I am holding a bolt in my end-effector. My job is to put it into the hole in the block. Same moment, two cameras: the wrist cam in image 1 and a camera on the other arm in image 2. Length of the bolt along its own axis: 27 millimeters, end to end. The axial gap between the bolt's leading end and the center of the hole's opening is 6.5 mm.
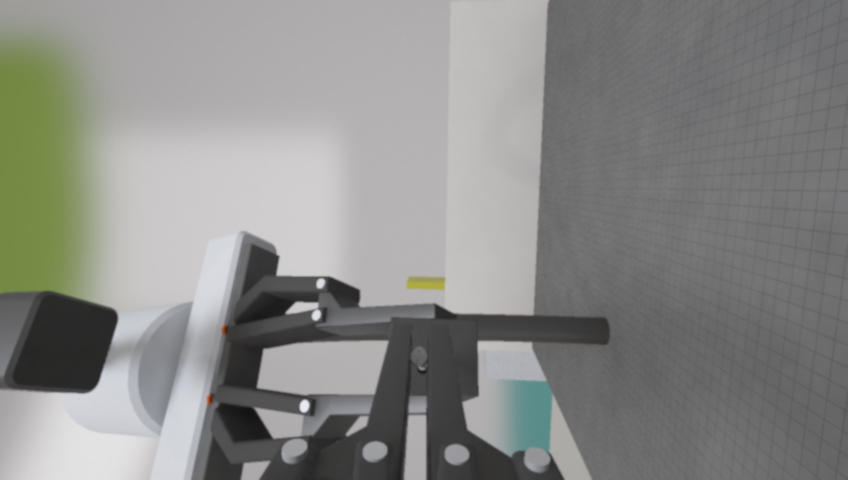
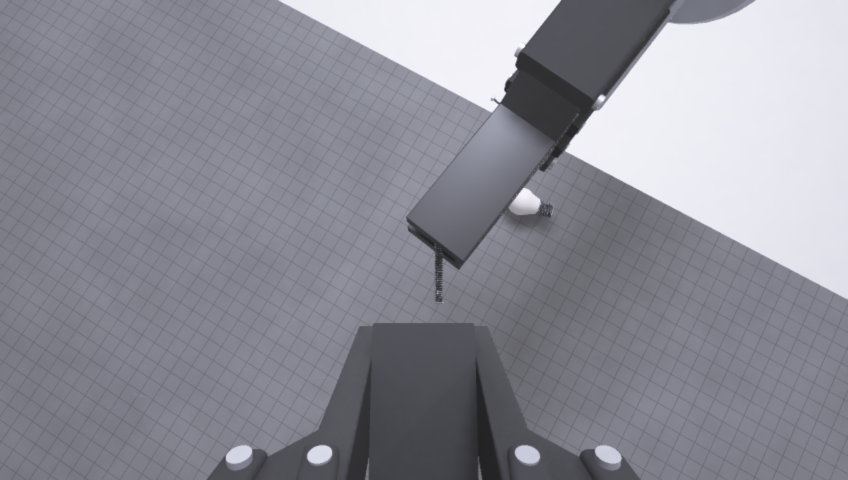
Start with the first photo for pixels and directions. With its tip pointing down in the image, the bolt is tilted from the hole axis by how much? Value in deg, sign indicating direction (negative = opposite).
0
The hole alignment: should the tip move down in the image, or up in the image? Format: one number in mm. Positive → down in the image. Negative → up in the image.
0.0
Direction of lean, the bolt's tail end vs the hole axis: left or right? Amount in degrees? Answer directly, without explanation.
3° left
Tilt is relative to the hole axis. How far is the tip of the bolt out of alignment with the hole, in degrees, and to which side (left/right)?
3 degrees, right
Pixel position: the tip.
(423, 365)
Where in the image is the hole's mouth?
(423, 367)
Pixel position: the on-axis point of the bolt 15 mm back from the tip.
(421, 360)
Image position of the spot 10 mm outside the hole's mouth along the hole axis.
(423, 364)
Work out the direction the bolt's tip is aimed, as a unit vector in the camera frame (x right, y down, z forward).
[0.05, 0.38, 0.92]
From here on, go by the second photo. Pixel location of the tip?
(438, 303)
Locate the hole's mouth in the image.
(439, 324)
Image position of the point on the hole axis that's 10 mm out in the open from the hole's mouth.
(438, 292)
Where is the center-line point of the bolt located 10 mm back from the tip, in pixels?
(438, 271)
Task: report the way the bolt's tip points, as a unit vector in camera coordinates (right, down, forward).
[0.00, 0.99, -0.17]
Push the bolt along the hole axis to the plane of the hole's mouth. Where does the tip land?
(439, 324)
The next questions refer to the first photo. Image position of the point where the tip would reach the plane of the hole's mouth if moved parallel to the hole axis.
(422, 367)
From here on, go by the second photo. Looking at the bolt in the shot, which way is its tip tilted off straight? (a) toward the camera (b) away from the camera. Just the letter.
b
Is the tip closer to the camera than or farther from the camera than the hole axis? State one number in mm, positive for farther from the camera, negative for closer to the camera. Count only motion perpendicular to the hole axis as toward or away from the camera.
-0.1
